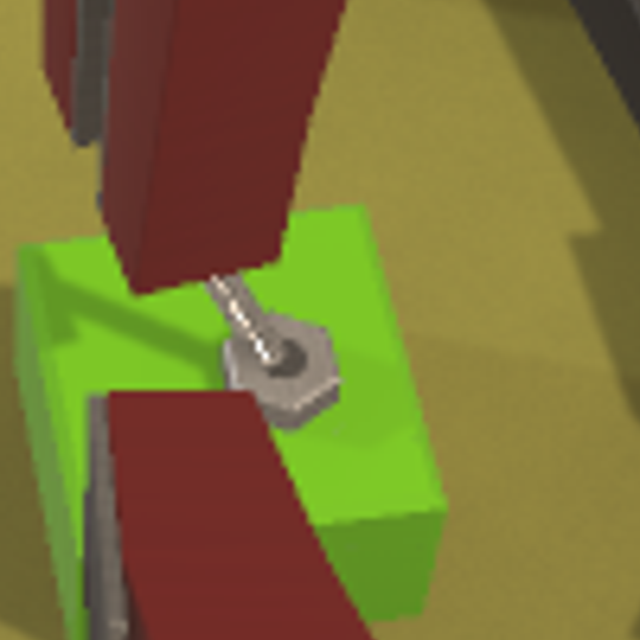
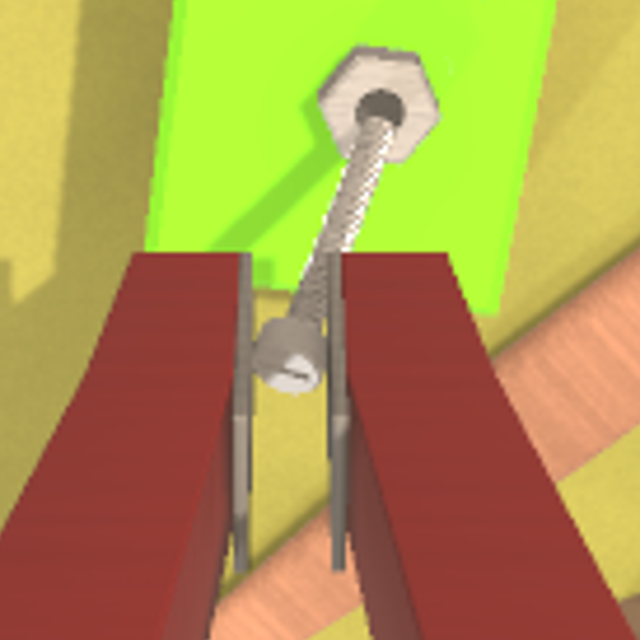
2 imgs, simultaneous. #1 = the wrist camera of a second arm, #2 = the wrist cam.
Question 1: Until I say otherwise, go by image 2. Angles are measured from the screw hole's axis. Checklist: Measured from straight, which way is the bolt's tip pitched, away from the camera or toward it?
The tip is pitched 22.6° toward the camera.
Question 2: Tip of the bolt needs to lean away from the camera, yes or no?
Yes
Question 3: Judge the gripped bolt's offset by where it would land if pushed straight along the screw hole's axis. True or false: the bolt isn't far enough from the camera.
False
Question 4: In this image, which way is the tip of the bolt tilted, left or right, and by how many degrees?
Right, 19.4 degrees
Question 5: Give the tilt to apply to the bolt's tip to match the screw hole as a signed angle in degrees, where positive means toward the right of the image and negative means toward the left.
-19.4°
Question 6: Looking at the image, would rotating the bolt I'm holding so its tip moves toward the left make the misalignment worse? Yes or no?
No
